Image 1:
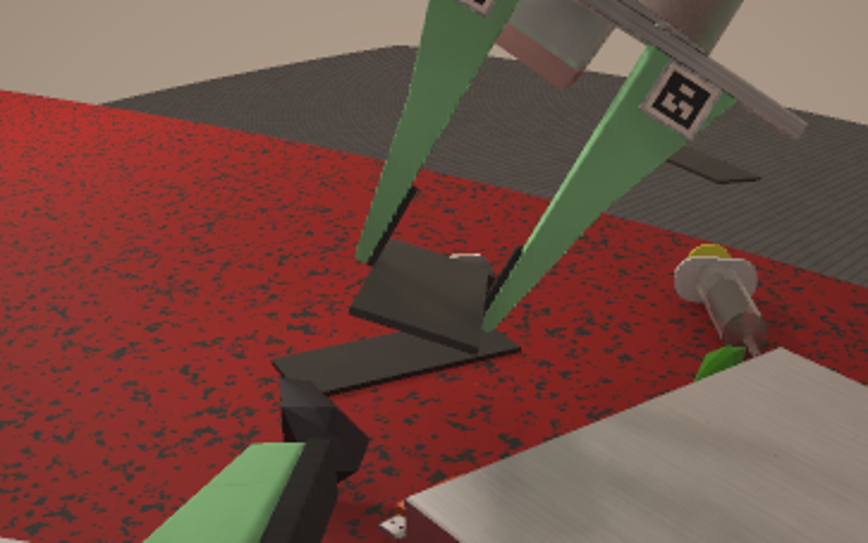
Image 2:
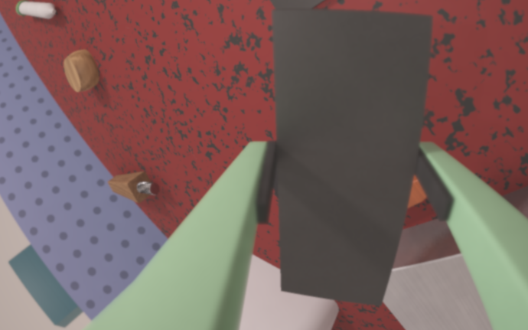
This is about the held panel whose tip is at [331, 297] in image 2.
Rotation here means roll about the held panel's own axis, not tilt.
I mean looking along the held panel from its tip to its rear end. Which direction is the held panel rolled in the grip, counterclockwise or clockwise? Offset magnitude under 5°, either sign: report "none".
Counterclockwise
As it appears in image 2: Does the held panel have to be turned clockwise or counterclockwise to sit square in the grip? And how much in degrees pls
Counterclockwise, 12°
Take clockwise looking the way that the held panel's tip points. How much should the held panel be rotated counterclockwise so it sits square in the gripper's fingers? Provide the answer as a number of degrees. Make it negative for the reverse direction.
12
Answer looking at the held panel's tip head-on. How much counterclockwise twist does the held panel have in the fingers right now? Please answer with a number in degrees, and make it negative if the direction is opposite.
12
